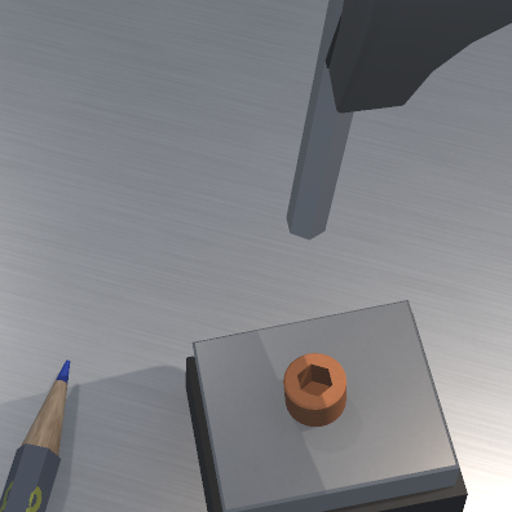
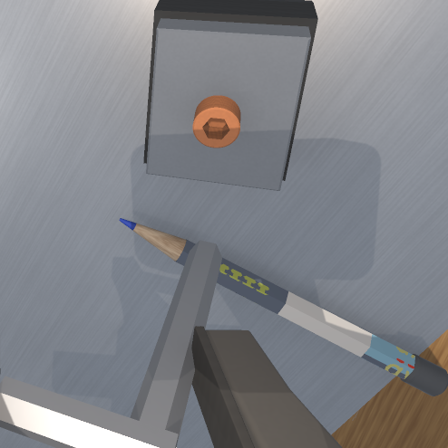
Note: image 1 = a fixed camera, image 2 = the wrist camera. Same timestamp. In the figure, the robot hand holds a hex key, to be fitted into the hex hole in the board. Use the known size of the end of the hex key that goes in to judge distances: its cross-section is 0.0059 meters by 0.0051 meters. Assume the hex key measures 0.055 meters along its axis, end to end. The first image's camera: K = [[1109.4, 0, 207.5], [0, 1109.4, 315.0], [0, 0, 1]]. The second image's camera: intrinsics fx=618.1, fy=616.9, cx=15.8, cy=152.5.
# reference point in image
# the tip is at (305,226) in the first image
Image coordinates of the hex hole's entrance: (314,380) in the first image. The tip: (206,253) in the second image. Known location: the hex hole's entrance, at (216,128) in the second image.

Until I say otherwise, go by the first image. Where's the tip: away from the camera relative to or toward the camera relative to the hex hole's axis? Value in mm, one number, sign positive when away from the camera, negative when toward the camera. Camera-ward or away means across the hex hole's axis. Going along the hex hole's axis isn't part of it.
-0.8
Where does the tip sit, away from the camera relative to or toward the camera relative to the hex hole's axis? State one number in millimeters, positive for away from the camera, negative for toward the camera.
-0.8
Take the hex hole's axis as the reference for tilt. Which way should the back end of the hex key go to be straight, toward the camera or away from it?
Toward the camera, by 7°.
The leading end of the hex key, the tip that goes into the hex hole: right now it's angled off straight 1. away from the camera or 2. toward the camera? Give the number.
2
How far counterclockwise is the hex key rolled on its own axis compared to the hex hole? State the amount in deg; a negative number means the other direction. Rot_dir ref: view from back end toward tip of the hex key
-1
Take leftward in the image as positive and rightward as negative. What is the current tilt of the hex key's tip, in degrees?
10°
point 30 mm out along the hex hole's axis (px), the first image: (311,297)
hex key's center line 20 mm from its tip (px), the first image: (327,124)
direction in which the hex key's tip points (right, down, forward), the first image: [-0.07, 0.59, 0.80]
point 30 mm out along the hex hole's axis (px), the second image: (209,190)
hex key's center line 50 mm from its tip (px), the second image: (150,437)
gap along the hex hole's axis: 51.5 mm
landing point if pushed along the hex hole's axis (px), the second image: (218,131)
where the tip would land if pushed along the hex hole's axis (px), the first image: (312,384)
